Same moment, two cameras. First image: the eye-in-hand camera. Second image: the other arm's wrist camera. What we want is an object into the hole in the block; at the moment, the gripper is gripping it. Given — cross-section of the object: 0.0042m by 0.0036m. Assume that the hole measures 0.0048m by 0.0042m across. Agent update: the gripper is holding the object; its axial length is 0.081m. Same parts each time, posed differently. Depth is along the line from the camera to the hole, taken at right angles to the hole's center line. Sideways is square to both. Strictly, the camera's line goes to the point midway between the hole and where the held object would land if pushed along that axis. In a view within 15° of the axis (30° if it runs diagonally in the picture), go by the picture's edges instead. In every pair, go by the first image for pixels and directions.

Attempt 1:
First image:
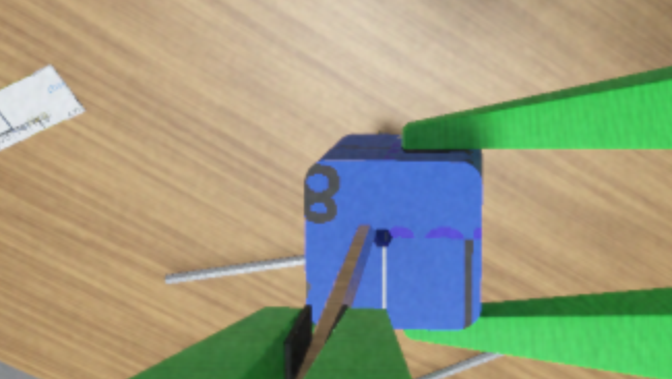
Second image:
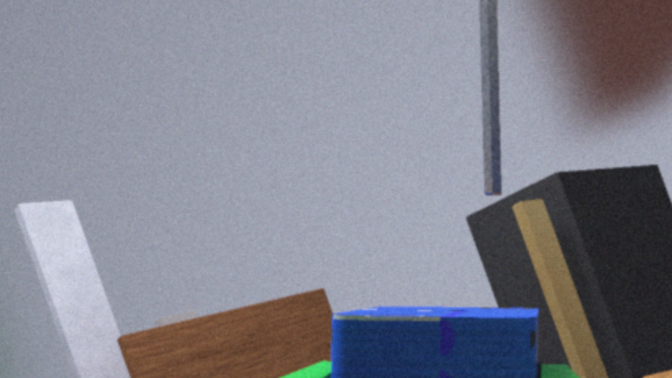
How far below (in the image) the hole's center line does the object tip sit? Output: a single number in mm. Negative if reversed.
-7
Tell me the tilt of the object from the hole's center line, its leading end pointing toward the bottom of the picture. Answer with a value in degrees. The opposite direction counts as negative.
-2
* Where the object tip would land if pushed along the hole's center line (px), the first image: (379, 205)
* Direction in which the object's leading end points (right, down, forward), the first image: [-0.02, -0.20, 0.98]

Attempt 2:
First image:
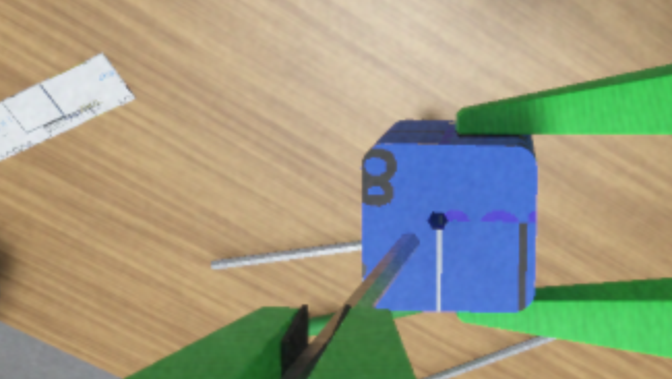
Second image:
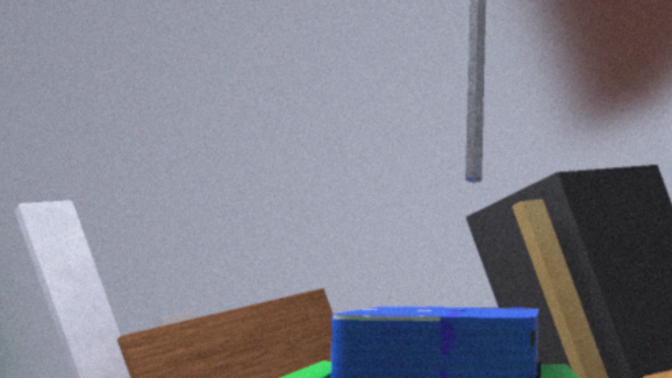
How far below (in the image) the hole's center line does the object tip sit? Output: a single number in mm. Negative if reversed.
-3
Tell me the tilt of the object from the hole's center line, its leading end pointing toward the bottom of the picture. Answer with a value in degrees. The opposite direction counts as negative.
0
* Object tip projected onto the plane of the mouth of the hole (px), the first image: (423, 209)
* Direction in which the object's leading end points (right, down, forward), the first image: [0.12, -0.17, 0.98]

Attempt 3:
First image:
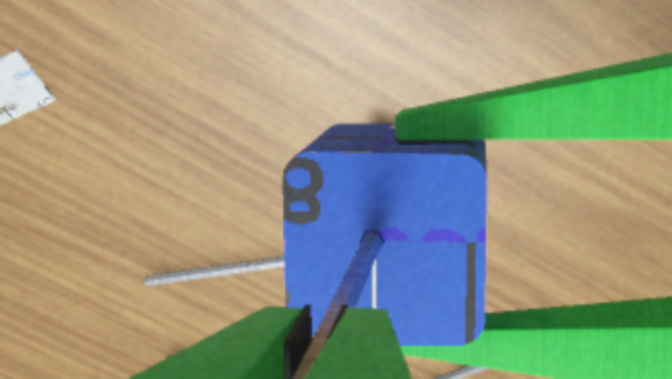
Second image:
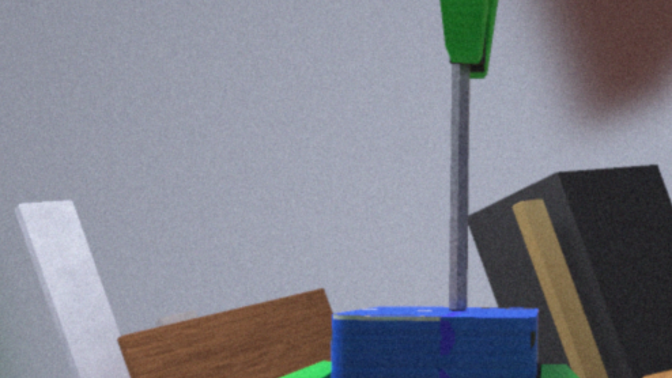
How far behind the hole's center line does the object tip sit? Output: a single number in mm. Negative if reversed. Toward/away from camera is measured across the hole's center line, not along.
0
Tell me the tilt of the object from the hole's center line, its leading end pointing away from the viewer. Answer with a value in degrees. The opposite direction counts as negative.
0
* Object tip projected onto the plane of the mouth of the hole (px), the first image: (372, 241)
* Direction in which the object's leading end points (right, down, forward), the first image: [0.00, -0.17, 0.99]

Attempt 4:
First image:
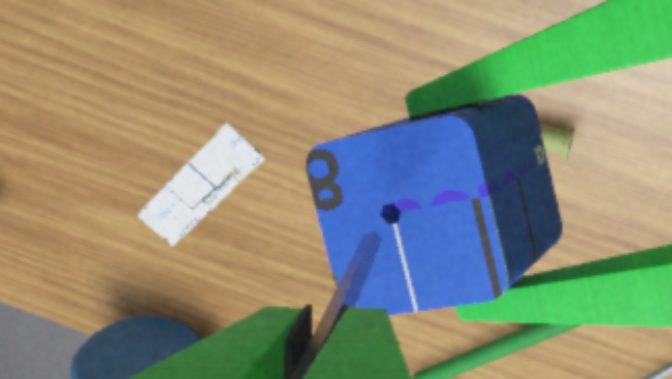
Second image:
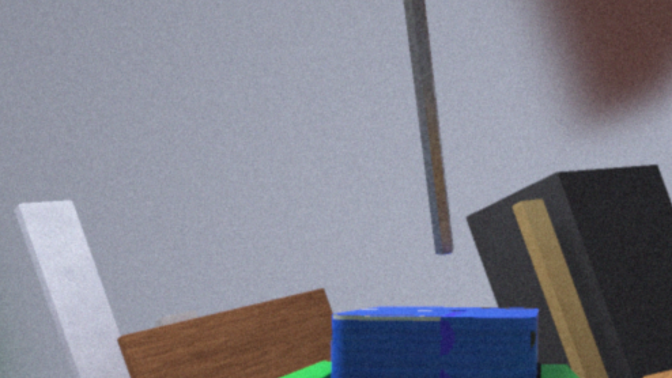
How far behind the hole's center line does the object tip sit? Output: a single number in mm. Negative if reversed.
0
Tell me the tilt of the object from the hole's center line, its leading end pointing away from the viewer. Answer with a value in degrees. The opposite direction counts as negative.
18
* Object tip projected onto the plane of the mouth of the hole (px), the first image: (399, 226)
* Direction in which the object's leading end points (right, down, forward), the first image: [0.00, -0.17, 0.99]

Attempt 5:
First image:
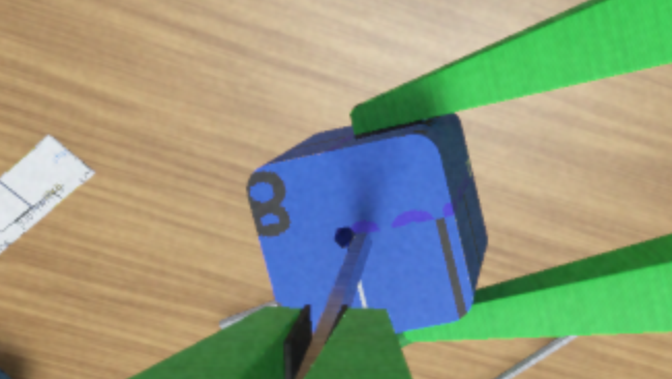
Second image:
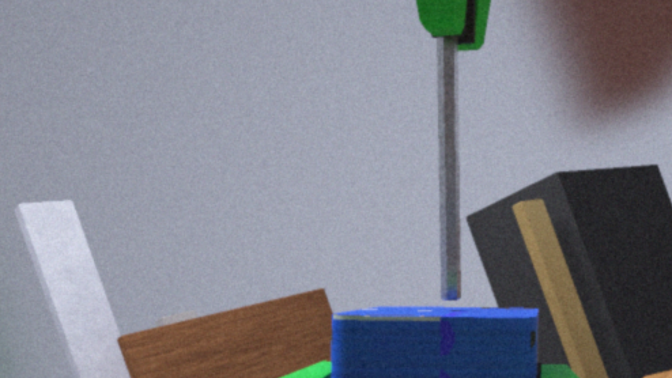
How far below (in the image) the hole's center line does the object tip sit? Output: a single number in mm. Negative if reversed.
0
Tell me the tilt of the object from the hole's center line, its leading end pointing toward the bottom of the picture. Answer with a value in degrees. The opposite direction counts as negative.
1
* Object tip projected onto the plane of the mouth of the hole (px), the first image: (364, 238)
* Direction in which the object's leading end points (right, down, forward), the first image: [-0.04, -0.17, 0.99]
